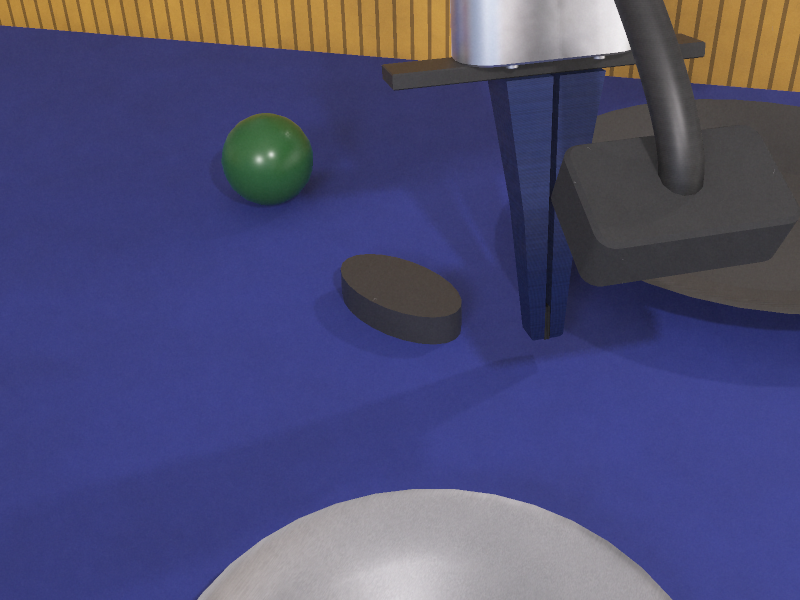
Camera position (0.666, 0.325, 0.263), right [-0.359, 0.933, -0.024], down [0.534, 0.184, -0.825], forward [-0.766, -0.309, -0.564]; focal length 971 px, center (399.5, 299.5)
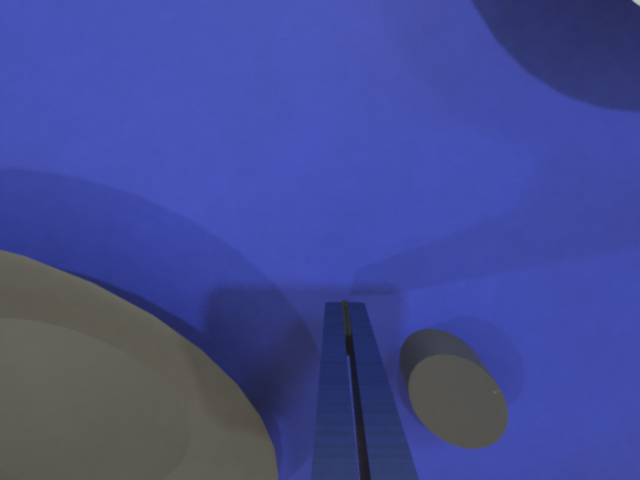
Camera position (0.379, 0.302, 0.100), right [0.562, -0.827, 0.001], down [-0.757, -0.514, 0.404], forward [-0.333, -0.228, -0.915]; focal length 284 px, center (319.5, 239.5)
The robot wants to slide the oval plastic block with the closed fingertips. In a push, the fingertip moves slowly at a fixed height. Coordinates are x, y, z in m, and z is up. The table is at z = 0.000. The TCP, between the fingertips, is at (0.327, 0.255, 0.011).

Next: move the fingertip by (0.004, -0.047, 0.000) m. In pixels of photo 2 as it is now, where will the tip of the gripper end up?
(441, 355)

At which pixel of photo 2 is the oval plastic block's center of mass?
(452, 391)

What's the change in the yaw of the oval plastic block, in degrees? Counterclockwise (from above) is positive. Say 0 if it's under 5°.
-13

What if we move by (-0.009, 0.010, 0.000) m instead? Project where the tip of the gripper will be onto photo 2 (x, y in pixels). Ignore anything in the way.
(308, 313)

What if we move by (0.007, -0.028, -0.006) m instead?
(405, 320)
